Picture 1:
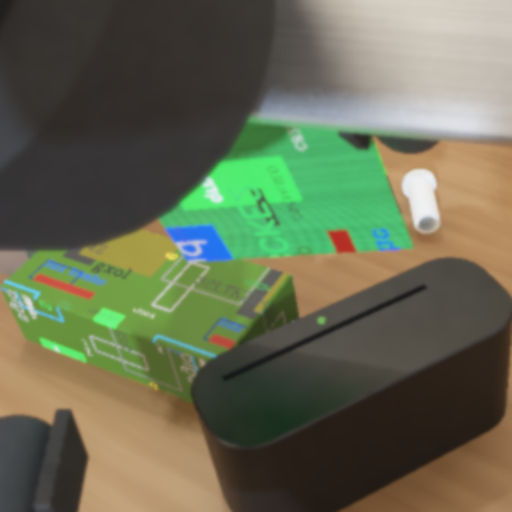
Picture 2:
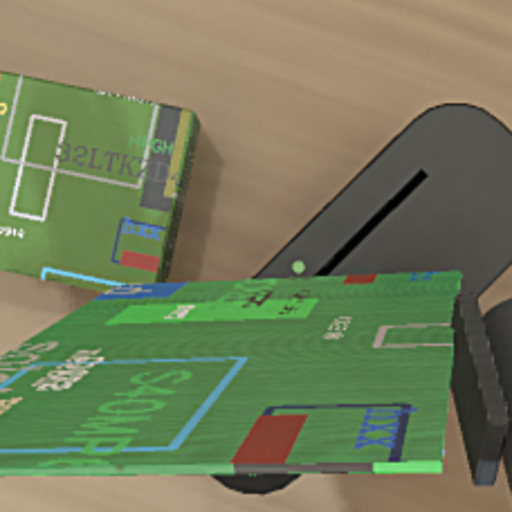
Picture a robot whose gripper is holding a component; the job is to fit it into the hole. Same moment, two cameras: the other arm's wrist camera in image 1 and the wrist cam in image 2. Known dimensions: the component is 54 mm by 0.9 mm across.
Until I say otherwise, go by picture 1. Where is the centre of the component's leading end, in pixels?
(296, 254)

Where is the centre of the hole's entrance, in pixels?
(328, 330)

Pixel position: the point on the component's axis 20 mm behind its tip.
(262, 192)

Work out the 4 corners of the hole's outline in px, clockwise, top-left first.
(223, 375), (422, 284), (426, 289), (226, 380)

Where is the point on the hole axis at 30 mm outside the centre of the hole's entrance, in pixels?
(315, 234)

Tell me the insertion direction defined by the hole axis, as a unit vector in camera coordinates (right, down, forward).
[0.07, 0.72, 0.69]

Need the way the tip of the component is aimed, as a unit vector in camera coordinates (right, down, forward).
[0.29, 0.61, 0.74]

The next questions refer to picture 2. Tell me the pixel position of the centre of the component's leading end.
(283, 280)

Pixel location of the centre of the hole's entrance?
(313, 282)

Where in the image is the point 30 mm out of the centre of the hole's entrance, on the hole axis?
(322, 285)

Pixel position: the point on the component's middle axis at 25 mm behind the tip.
(252, 315)

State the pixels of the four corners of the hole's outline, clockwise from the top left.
(198, 388), (419, 170), (426, 177), (206, 395)

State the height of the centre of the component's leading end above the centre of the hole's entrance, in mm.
23

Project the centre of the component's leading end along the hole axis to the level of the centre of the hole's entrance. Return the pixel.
(281, 279)

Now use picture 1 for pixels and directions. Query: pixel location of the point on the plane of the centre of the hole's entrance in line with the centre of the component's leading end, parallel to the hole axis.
(307, 325)

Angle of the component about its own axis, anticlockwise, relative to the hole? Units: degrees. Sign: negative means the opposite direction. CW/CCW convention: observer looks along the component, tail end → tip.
-41

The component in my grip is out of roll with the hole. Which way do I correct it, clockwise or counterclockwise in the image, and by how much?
Counterclockwise, by 41°.

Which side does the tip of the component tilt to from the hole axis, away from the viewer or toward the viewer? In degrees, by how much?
5 deg away

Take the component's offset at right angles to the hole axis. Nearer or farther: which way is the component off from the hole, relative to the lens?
Farther

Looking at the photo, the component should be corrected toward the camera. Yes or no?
Yes

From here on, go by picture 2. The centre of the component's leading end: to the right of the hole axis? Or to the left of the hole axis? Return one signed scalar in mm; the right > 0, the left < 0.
-6

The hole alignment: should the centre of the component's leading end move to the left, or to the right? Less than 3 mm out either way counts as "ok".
right

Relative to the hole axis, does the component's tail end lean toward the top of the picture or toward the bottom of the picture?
down

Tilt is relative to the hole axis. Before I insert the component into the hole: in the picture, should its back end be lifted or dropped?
Lifted
